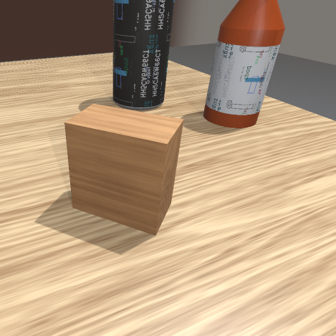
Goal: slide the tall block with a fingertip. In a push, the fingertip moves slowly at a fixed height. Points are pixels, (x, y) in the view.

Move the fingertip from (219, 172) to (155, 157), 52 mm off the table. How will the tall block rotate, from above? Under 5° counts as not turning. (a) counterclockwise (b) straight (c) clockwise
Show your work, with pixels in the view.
In the view, it goes mostly left.
The center of mass is at (123, 167). Projected to the push's height, it's at (124, 138).
The push's line passes below the center of mass.
Pushing left, below the center of mass, turns it clockwise.
Answer: c
